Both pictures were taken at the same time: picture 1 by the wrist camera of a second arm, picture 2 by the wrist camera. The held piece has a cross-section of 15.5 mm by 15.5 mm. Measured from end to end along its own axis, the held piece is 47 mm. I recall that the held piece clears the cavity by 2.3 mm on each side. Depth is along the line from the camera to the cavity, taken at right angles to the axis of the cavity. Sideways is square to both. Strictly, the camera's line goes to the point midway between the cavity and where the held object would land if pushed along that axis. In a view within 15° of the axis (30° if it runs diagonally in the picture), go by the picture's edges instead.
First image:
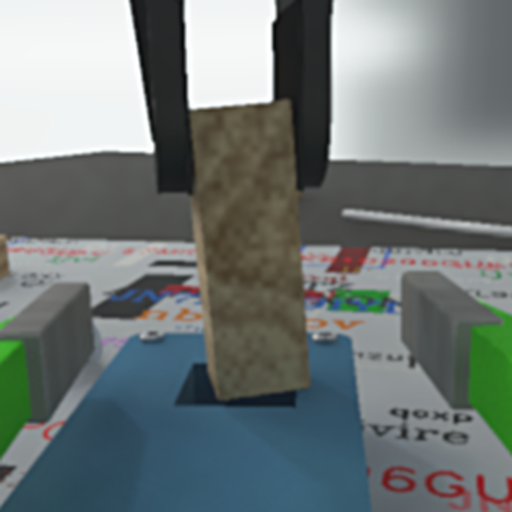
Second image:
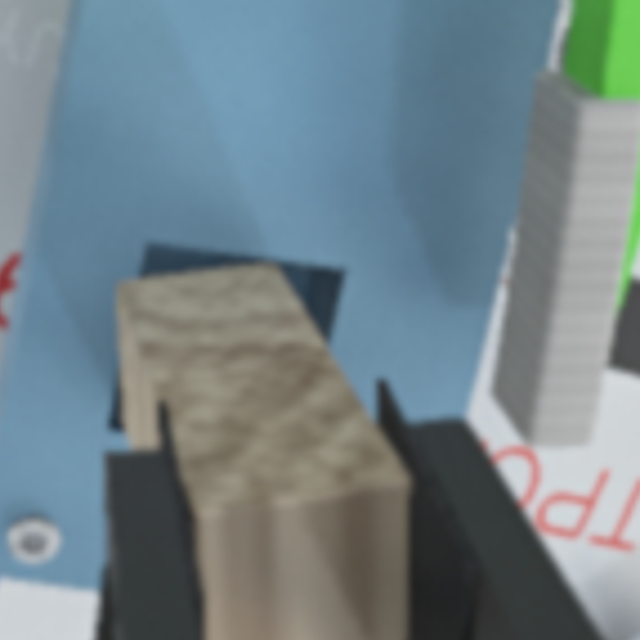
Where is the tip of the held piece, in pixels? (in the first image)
[257, 380]
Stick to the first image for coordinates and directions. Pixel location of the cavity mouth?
[240, 383]
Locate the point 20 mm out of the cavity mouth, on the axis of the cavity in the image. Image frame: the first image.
[236, 273]
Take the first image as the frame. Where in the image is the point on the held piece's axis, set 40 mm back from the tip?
[236, 147]
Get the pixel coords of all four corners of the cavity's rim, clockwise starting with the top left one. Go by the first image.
[193, 362], [299, 363], [295, 407], [173, 405]
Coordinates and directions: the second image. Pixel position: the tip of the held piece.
[198, 344]
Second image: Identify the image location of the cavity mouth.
[226, 351]
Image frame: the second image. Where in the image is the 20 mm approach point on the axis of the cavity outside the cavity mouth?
[256, 429]
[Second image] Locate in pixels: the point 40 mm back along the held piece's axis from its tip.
[286, 545]
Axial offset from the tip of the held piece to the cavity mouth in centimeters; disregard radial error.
0.1 cm
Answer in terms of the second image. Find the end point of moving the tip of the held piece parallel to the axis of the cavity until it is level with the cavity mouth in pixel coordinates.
[197, 341]
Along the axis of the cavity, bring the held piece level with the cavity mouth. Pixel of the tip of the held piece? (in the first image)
[257, 385]
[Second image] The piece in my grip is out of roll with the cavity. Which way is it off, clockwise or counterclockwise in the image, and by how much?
Counterclockwise, by 14.9°.
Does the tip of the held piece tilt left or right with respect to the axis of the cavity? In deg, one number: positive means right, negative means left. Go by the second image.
-2.0
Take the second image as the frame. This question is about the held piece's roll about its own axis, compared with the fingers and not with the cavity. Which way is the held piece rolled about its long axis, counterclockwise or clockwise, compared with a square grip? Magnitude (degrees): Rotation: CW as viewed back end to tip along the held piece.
Counterclockwise, 1.1 degrees
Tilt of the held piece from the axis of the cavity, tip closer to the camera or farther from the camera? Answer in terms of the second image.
Closer
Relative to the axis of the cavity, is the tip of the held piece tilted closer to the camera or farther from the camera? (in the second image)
Closer
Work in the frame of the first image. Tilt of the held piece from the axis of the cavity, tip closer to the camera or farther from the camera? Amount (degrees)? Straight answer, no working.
Closer, 2.8 degrees
